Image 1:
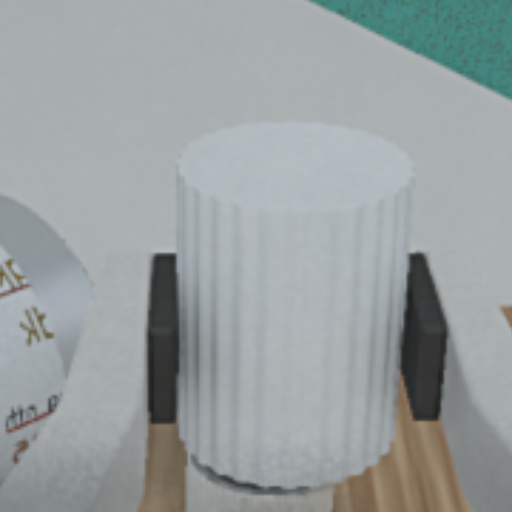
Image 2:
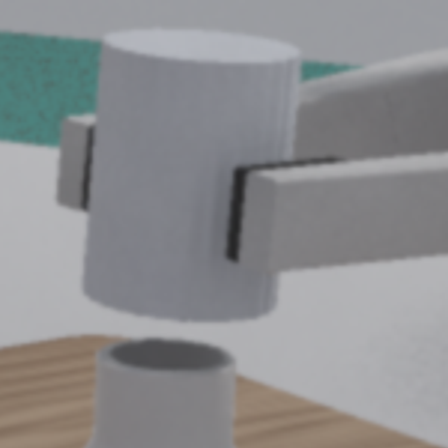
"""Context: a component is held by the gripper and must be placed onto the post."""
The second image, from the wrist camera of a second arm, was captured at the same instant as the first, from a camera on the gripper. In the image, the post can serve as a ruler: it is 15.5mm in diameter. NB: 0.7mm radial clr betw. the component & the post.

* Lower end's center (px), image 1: [286, 424]
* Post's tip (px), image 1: [262, 454]
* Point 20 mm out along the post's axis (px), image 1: [272, 284]
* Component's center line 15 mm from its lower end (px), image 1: [291, 293]
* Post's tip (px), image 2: [166, 355]
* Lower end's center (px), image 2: [178, 297]
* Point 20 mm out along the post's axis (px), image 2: [174, 179]
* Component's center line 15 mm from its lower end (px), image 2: [190, 165]
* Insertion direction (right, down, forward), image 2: [-0.01, 0.97, 0.25]
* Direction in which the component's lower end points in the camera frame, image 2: [-0.05, 0.96, 0.26]
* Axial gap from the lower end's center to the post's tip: 5.8 mm
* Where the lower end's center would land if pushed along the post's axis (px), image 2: [176, 347]
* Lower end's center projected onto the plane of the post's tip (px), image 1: [283, 472]
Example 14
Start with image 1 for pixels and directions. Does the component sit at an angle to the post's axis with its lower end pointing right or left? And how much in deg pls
1.6° right
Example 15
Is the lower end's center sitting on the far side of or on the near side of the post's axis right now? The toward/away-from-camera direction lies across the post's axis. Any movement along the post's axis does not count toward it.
Near side
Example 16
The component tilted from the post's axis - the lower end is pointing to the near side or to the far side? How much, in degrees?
1.7° to the far side
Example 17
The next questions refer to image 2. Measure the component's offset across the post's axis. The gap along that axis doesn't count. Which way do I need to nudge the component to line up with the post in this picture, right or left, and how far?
Left, 1.0 mm
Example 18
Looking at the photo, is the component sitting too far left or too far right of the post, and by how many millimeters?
Too far right, 1.0 mm
